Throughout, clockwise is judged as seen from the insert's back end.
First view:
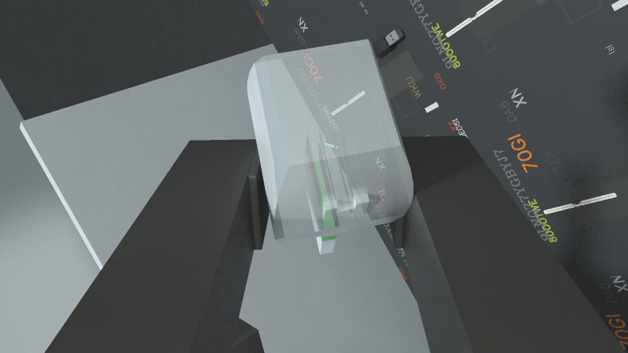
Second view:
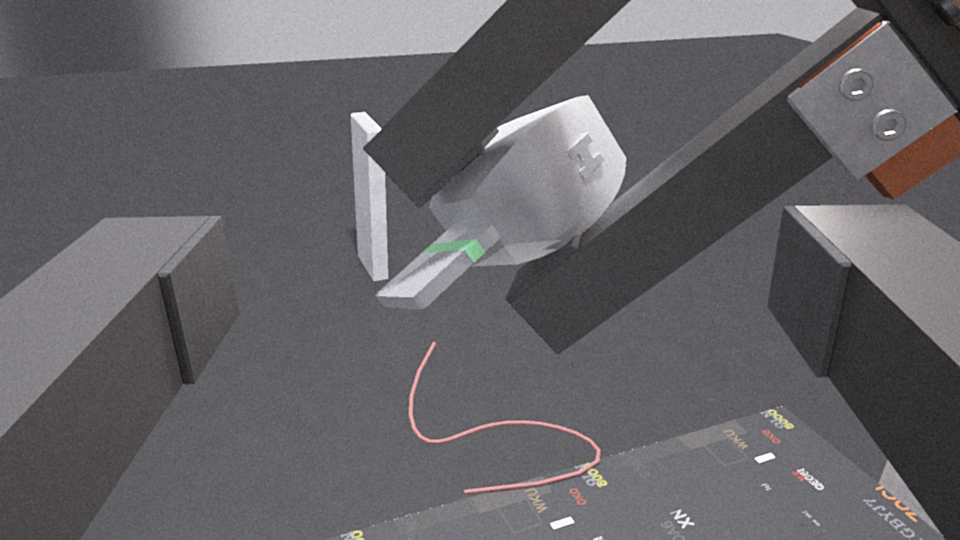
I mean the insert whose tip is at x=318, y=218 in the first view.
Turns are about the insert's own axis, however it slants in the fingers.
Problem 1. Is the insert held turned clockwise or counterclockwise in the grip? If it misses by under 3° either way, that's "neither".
counterclockwise
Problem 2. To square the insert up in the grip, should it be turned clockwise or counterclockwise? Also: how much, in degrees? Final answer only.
12° clockwise
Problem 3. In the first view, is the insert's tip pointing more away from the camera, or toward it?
away
